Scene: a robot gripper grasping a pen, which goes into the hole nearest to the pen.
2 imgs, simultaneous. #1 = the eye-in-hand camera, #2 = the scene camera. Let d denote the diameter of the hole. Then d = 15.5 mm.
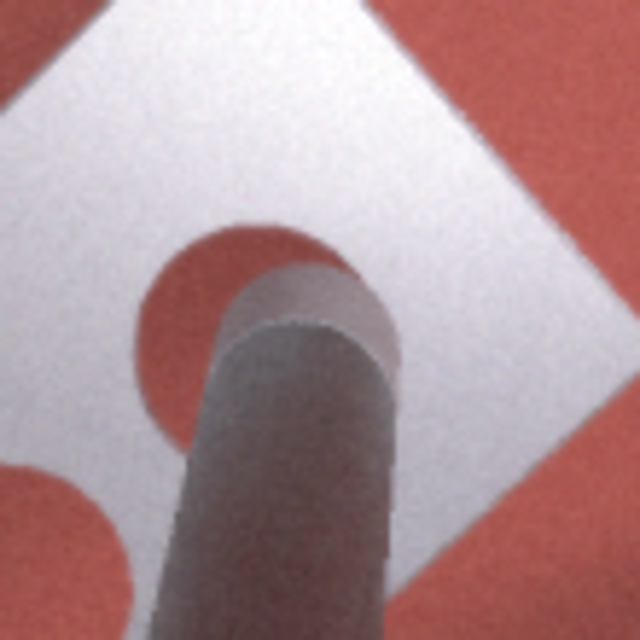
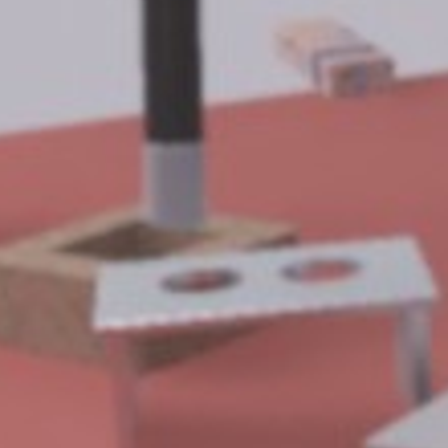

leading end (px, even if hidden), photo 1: (307,353)
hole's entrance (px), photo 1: (258,354)
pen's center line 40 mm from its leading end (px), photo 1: (278,556)
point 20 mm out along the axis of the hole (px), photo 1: (238,413)
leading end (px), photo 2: (176,224)
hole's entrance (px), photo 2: (202,280)
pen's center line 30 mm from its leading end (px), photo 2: (172,54)
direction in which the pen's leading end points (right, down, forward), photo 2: [0.02, 1.00, 0.05]
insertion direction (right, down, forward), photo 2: [0.07, 0.99, 0.12]
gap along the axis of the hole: 10.3 mm
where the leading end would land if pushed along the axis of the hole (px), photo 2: (180,280)
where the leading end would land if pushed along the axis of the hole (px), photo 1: (315,325)
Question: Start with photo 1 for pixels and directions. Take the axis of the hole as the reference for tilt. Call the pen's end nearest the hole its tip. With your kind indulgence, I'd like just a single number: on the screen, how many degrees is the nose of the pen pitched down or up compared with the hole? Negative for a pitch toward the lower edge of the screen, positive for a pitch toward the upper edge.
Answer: +5°
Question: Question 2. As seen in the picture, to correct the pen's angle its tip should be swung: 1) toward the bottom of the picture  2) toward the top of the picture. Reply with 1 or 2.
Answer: 1
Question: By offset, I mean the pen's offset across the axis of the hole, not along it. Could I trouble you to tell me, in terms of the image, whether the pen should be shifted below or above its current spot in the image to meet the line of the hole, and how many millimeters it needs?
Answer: Below, 1.7 mm
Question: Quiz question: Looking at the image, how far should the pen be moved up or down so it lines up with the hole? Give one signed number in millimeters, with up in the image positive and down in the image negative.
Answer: -1.7 mm
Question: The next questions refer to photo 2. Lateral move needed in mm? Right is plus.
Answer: 3.7 mm
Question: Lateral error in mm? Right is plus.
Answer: -3.7 mm
